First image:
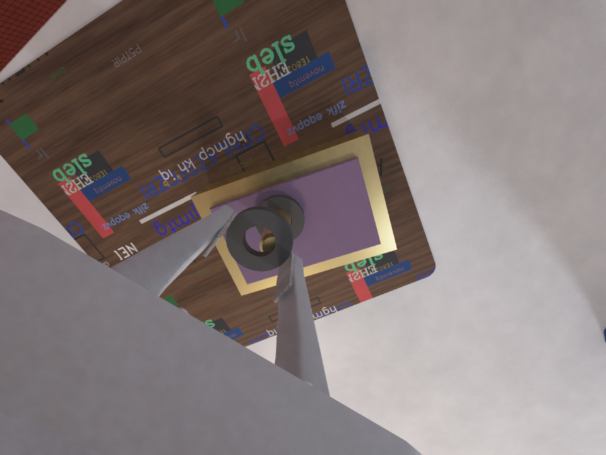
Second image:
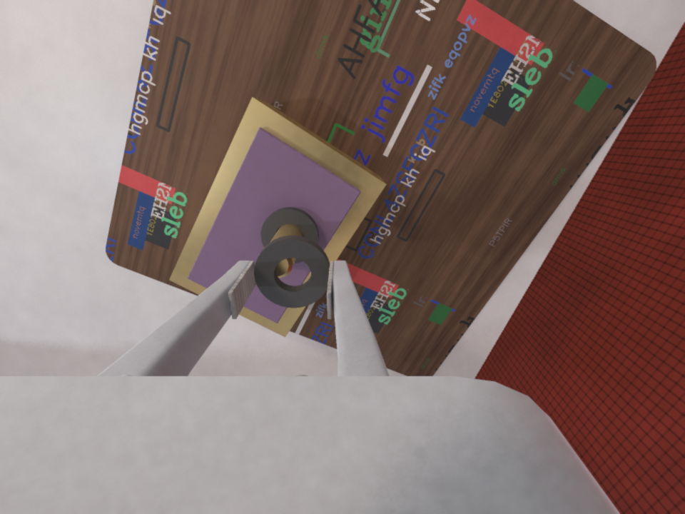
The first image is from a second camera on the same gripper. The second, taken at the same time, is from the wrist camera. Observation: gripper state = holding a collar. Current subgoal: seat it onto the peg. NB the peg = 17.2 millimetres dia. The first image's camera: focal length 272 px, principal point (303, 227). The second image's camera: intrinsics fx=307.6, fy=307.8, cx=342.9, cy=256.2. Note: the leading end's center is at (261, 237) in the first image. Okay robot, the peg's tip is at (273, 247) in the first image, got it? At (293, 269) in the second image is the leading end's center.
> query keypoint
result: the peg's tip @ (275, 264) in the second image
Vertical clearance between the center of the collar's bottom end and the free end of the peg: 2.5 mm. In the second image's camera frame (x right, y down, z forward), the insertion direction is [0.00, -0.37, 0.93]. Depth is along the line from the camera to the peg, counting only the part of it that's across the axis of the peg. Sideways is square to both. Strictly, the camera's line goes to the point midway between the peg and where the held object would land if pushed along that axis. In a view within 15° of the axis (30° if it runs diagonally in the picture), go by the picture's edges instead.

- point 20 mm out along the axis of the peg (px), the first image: (269, 264)
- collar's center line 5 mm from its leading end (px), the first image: (259, 240)
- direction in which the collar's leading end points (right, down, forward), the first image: [0.04, -0.34, 0.94]
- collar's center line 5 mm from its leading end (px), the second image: (292, 274)
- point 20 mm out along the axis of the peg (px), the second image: (266, 282)
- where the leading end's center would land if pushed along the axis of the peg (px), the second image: (294, 267)
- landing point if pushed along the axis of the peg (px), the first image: (261, 235)

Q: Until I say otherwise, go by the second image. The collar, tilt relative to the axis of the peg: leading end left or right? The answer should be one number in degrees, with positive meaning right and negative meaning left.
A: -3
